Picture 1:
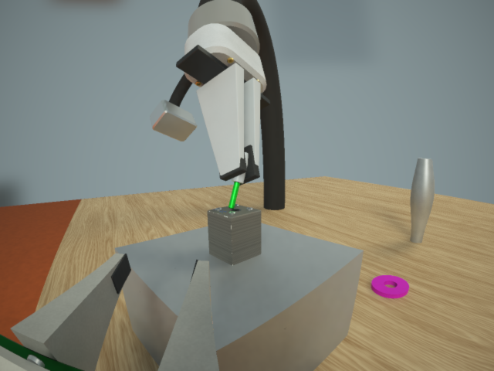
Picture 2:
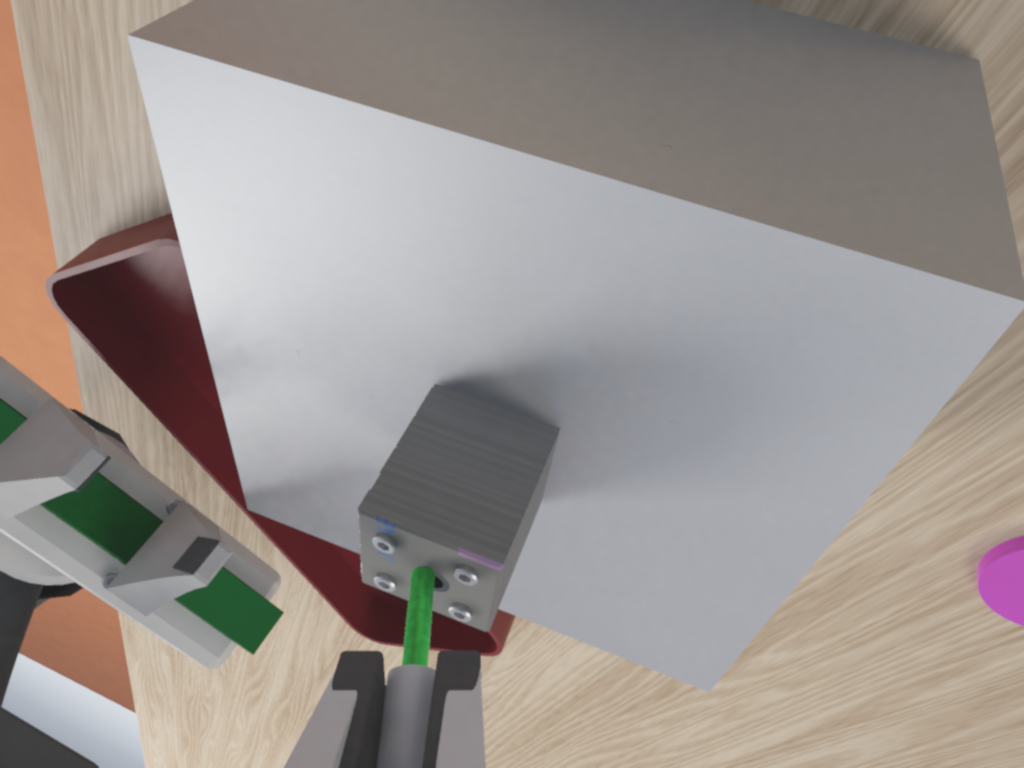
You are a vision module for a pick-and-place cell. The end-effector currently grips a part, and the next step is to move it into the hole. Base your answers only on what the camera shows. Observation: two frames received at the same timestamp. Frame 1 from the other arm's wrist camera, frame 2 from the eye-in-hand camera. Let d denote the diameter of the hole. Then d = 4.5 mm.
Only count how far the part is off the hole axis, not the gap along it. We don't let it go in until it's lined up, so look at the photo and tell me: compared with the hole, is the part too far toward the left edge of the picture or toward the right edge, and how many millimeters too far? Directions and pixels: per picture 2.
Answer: Toward the left edge, 2.0 mm
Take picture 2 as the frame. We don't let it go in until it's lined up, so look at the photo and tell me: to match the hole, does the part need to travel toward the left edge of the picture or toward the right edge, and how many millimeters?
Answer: Toward the right edge, 2.0 mm
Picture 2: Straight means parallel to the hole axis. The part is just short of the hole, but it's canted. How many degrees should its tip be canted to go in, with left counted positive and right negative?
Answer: -19°
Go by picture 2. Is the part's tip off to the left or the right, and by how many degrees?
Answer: The left, 19°
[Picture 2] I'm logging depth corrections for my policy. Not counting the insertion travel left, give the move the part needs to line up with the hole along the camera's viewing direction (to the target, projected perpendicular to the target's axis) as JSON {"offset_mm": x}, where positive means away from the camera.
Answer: {"offset_mm": 3.3}
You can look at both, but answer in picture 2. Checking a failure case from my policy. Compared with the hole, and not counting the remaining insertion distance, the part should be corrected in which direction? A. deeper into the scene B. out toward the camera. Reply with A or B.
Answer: A
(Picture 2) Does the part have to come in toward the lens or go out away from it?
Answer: out
